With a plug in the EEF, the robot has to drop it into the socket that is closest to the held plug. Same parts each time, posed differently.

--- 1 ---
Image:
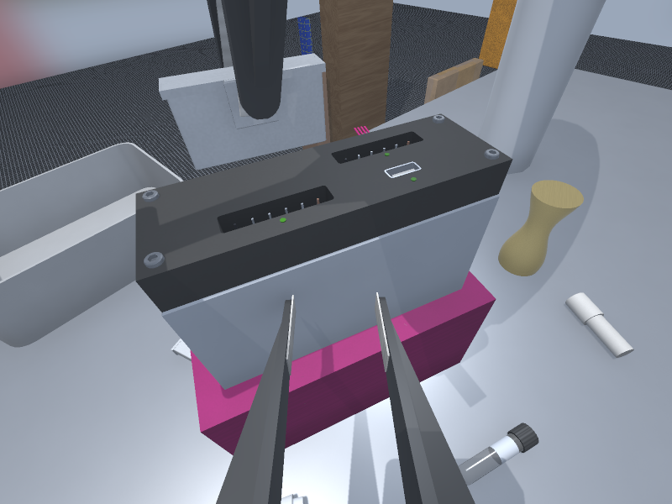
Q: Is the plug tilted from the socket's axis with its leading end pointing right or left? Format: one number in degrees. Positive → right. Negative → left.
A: -1

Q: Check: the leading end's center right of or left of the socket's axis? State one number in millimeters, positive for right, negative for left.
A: -0.4

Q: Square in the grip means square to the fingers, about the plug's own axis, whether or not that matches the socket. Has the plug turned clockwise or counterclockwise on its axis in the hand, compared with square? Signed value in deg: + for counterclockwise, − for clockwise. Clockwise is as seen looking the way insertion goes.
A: -7

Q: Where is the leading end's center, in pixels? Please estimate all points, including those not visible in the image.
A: (261, 148)

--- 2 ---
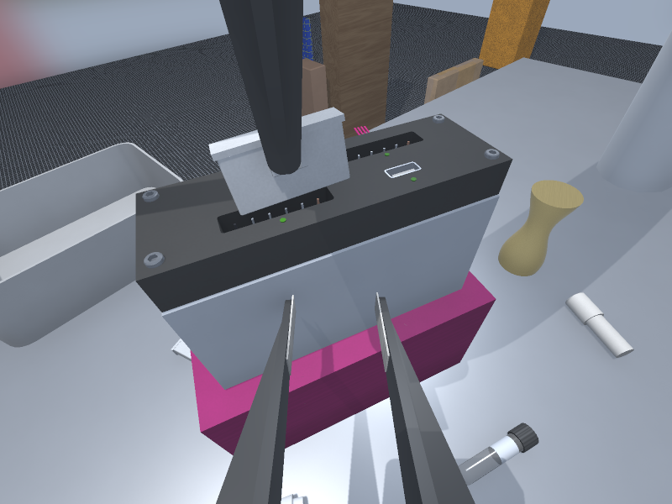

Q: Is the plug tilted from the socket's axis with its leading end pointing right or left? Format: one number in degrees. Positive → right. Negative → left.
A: 5

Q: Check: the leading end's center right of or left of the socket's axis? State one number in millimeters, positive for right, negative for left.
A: 7.0

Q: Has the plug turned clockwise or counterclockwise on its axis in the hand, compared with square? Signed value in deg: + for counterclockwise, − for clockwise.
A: 14

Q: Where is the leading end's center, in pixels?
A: (294, 191)

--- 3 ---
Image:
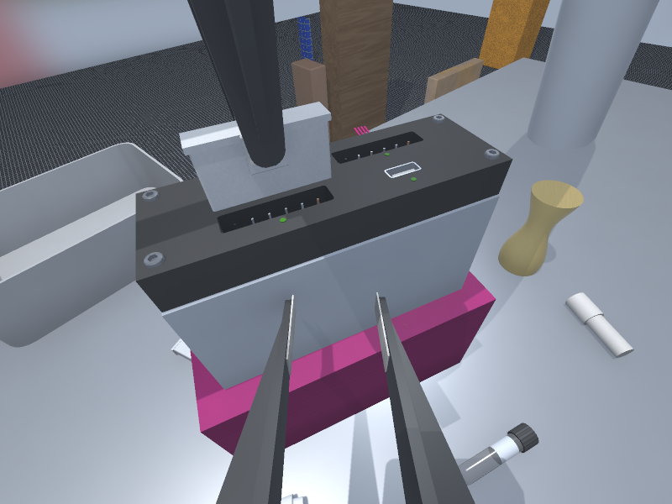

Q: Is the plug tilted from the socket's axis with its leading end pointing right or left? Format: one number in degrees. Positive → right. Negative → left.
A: 0

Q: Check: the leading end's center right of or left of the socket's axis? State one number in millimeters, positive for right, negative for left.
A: 0.0

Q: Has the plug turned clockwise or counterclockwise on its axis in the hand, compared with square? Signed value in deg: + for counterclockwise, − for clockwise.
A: 0

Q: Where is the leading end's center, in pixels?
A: (272, 187)

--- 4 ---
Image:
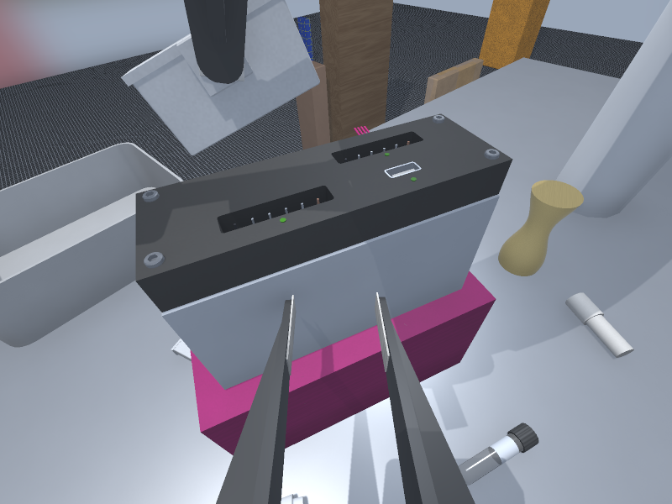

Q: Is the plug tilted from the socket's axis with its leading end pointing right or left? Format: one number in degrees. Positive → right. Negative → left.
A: 19

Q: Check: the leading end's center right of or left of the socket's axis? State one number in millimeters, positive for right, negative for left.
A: -0.2

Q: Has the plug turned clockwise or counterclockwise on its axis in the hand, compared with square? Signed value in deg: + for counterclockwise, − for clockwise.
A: 9

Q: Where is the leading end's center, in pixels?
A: (254, 116)

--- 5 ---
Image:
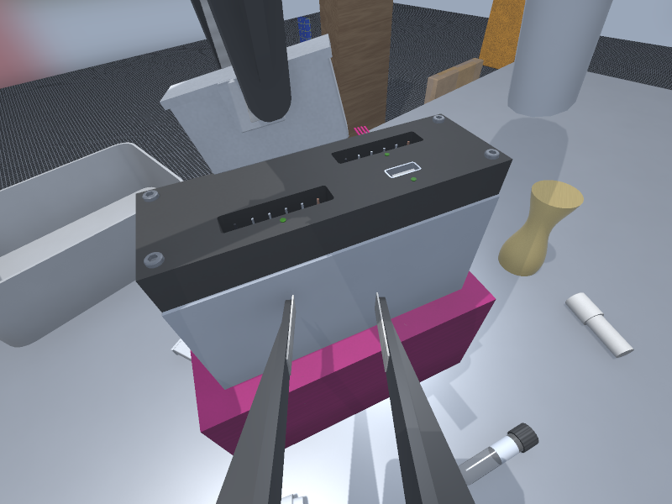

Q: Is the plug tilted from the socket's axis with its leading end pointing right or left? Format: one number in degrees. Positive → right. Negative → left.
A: 12

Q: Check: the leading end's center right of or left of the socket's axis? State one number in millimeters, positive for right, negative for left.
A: 4.7

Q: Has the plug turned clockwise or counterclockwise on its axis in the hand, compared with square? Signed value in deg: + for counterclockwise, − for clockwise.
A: -27

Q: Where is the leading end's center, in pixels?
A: (280, 149)
